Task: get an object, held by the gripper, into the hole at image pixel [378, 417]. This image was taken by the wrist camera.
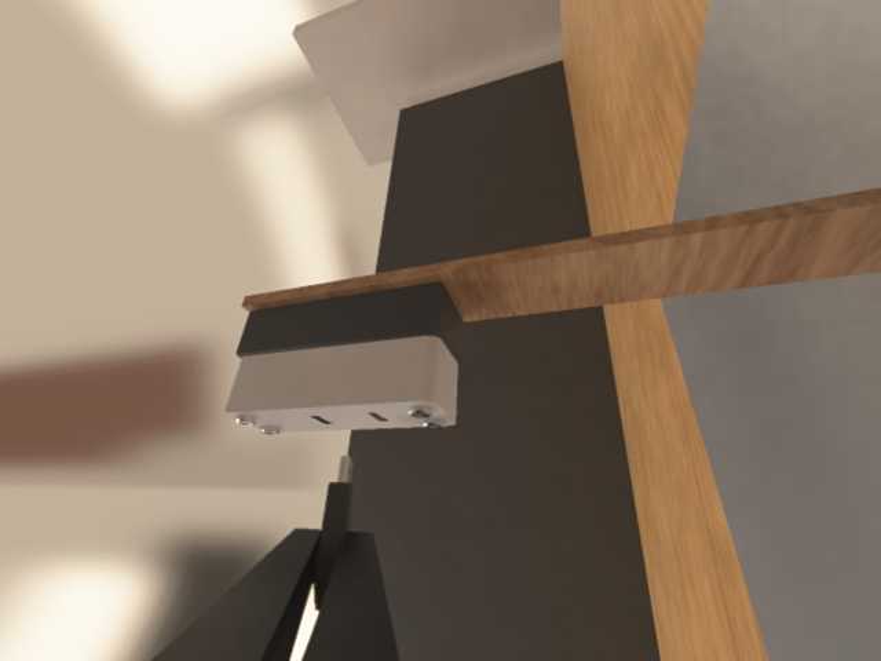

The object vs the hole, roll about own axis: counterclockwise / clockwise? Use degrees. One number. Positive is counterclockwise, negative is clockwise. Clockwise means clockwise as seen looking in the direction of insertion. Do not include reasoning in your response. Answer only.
-21

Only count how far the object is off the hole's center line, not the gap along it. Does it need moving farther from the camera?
No.

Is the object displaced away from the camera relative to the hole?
Yes

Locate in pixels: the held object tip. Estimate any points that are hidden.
(347, 458)

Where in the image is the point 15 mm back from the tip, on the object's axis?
(338, 518)

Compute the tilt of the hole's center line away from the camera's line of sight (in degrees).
74

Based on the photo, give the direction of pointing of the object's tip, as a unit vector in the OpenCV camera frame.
[0.03, -0.88, 0.48]

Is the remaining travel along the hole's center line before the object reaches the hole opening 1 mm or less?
No

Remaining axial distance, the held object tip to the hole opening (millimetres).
11.8 mm

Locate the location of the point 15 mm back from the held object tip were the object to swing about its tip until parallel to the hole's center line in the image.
(337, 518)

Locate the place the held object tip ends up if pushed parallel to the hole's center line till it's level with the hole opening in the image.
(354, 417)

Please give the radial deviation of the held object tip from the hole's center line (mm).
7.4
